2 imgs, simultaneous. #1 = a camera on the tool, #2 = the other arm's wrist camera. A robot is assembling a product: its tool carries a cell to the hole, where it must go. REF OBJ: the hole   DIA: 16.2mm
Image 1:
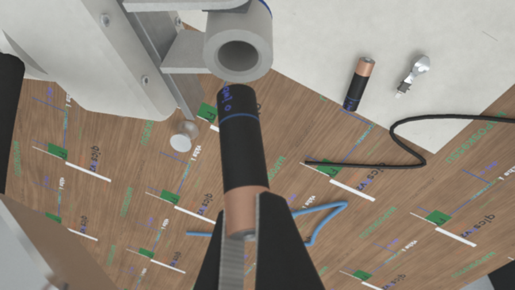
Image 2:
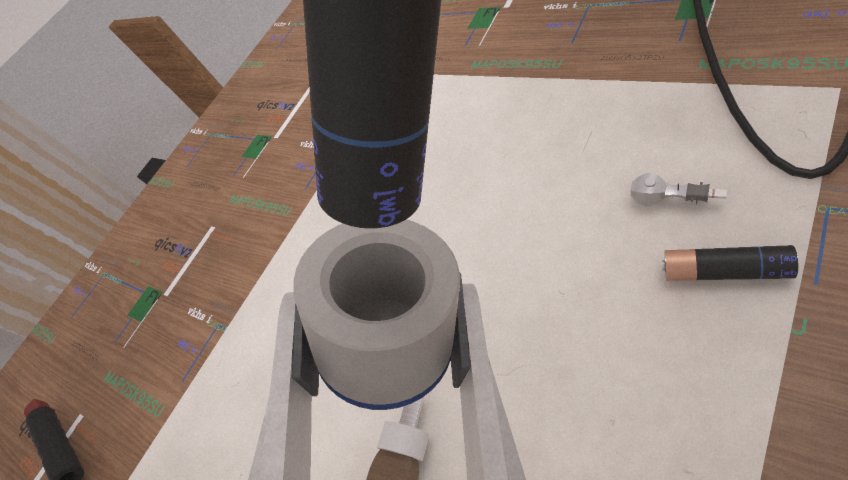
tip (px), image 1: (236, 95)
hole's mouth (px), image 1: (238, 59)
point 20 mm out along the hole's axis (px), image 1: (235, 99)
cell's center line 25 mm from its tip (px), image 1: (243, 157)
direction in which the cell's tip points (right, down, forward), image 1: [-0.12, -0.88, 0.46]
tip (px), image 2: (369, 196)
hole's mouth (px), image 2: (377, 274)
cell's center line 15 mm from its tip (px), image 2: (371, 96)
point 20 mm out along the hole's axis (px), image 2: (368, 187)
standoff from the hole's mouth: 18.3 mm
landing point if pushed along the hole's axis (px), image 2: (377, 274)
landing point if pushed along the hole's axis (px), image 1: (238, 59)
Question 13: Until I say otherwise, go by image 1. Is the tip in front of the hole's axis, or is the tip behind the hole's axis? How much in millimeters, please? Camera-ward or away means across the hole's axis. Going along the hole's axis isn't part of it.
0.0 mm
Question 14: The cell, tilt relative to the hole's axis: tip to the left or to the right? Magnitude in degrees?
8 degrees left
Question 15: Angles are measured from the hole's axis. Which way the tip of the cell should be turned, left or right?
It should be turned to the right.
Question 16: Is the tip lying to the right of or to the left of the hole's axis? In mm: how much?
0.0 mm
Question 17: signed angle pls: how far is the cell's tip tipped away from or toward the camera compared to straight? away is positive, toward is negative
-3°
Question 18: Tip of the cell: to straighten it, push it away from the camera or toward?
Away
